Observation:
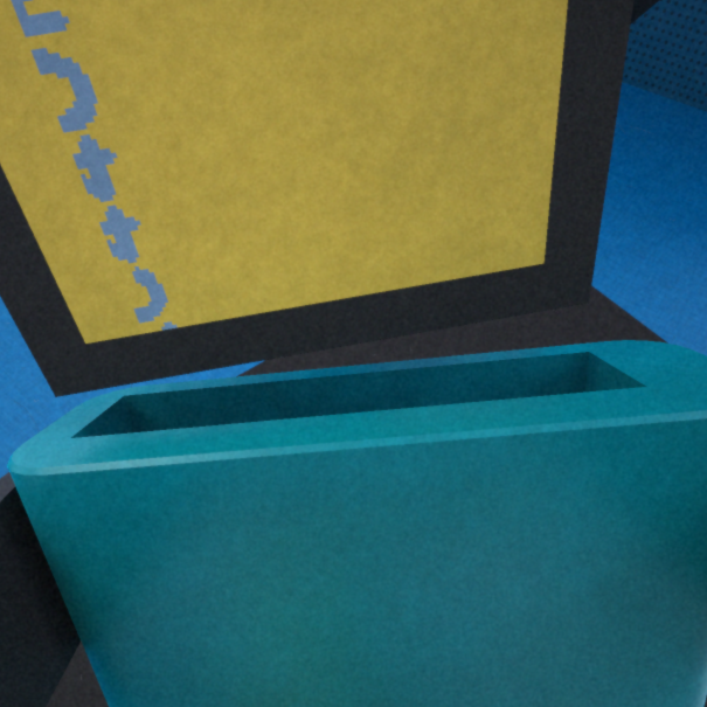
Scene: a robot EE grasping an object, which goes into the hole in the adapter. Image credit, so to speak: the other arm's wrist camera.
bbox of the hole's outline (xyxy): [70, 351, 646, 438]
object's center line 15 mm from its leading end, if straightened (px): [302, 180]
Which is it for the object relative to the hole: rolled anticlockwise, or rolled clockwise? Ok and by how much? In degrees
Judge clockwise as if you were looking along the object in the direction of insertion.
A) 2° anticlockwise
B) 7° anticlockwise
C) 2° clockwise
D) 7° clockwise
B
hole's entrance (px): [348, 391]
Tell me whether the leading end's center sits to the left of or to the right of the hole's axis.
left
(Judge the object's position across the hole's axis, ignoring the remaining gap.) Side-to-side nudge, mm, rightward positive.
2.2 mm
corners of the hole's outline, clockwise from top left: [70, 438], [123, 395], [588, 351], [646, 386]
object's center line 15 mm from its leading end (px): [295, 182]
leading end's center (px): [321, 329]
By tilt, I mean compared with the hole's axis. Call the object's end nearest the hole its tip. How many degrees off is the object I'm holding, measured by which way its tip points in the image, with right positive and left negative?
2°
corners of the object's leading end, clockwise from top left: [88, 352], [543, 273], [589, 303], [55, 397]
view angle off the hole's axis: 71°
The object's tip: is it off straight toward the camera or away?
Away, by 11°.
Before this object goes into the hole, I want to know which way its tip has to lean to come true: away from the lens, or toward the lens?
Toward the lens
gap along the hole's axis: 6.7 mm
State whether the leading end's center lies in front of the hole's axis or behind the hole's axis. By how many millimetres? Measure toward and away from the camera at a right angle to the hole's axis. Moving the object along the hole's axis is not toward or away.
2.5 mm behind
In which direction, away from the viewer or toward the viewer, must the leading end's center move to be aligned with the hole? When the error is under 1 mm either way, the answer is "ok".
toward
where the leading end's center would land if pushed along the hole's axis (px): [328, 386]
